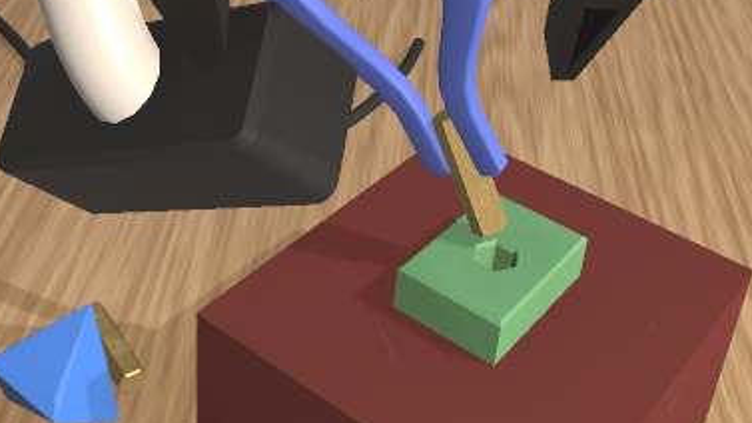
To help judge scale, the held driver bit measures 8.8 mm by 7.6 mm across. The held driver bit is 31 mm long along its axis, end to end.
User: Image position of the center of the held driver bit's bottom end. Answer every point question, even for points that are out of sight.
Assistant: (490, 229)
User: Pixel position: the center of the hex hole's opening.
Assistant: (495, 255)
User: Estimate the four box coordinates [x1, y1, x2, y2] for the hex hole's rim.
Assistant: [477, 242, 513, 268]
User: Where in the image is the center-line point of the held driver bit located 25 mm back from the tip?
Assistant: (456, 135)
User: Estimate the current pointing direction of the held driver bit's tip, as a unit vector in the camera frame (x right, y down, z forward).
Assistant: [0.34, 0.91, 0.25]
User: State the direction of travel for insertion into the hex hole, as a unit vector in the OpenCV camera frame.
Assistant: [-0.07, 0.87, 0.48]
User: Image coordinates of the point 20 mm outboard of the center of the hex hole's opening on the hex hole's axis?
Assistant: (507, 185)
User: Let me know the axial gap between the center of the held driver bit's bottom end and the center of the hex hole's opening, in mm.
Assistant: 3.6 mm
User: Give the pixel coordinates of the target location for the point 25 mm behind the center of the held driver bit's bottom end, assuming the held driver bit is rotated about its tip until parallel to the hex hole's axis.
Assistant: (505, 141)
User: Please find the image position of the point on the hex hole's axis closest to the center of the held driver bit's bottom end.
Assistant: (497, 243)
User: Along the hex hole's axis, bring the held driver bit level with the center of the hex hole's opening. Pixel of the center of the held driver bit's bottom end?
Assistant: (488, 241)
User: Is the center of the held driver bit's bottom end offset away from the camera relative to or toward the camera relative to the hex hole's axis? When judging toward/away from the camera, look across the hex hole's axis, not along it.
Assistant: away
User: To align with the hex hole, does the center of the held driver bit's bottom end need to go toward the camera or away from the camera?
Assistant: toward
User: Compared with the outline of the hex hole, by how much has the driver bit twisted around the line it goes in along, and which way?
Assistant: Clockwise, 18°.
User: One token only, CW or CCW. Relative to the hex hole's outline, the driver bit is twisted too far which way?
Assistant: CW
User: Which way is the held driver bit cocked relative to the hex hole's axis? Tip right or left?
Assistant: right
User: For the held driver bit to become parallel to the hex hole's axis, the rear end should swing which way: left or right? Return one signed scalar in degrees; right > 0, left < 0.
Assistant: +26
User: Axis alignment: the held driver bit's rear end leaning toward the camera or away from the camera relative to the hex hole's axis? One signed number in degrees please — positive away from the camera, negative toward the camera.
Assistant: +8
